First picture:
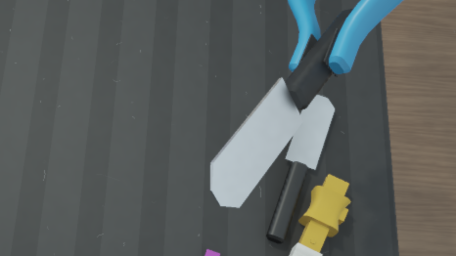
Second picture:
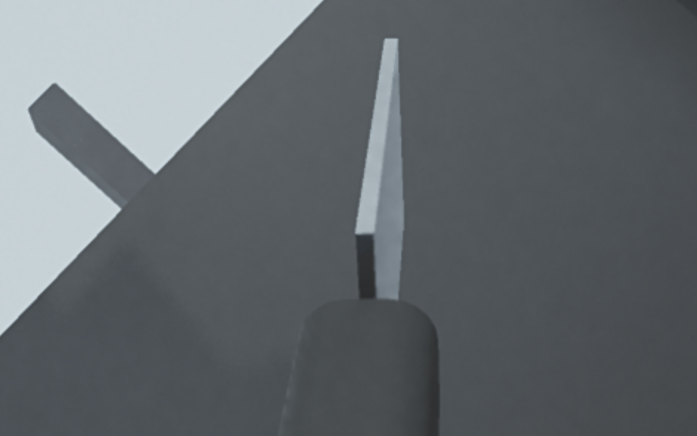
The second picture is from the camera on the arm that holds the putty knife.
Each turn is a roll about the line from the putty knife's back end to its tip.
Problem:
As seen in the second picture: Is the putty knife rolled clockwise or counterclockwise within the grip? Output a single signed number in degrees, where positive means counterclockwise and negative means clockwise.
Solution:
2
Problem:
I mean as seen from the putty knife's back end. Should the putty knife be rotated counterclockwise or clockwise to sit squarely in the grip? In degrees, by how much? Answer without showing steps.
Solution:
Clockwise, 2°
